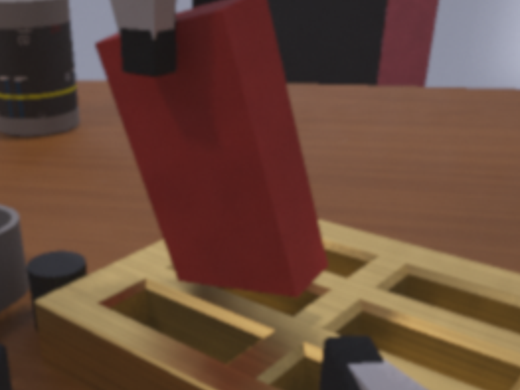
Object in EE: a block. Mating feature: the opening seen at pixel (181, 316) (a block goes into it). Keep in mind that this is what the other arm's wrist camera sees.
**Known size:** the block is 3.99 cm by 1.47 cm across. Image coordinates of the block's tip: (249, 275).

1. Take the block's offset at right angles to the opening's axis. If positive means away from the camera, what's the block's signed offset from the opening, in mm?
+9.9 mm
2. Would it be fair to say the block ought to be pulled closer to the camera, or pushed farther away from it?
pulled
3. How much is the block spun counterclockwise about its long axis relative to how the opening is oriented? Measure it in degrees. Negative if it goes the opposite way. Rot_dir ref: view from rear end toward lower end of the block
0
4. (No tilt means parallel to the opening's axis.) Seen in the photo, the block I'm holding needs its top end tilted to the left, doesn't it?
No
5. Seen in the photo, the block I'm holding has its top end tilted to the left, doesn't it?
Yes
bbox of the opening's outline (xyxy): [106, 282, 263, 357]
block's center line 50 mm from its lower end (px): (194, 91)
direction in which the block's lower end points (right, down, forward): [0.32, 0.84, 0.44]
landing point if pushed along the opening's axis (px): (248, 298)
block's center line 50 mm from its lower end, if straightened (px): (257, 81)
